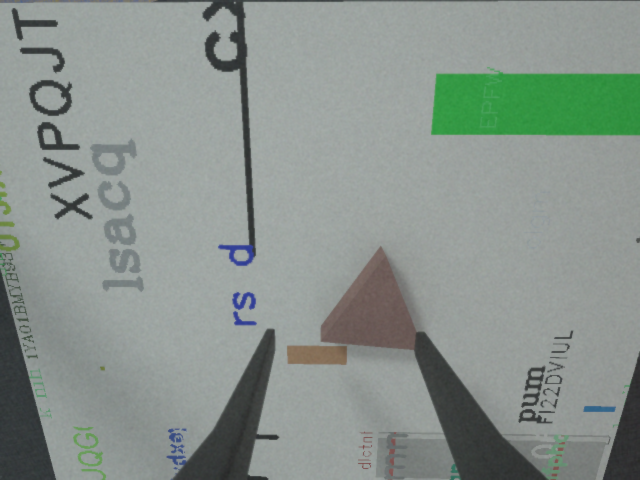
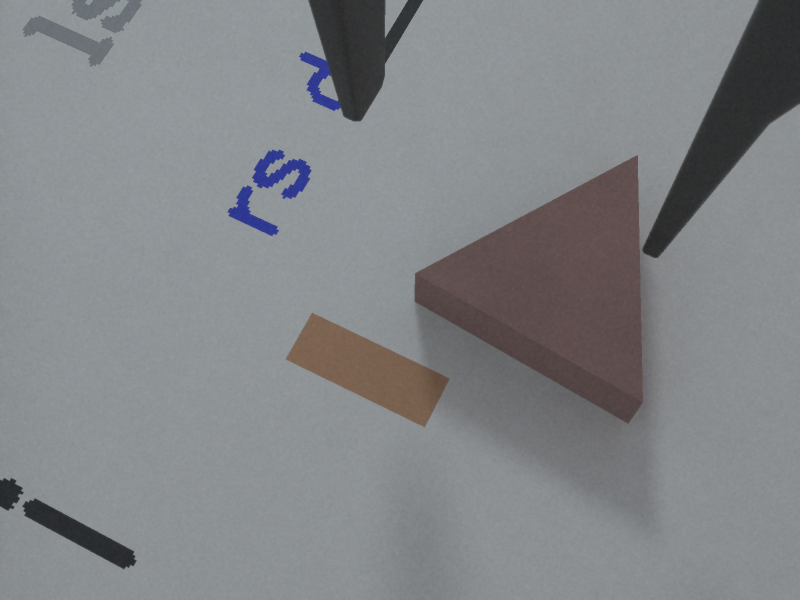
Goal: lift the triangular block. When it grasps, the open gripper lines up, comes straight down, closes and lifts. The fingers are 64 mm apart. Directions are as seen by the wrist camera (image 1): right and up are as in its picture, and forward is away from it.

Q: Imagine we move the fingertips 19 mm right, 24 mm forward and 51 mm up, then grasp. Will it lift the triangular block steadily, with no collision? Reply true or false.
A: false

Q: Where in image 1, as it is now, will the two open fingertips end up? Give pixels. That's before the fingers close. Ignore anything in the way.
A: (317, 229) and (439, 231)

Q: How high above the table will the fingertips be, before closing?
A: 9 mm
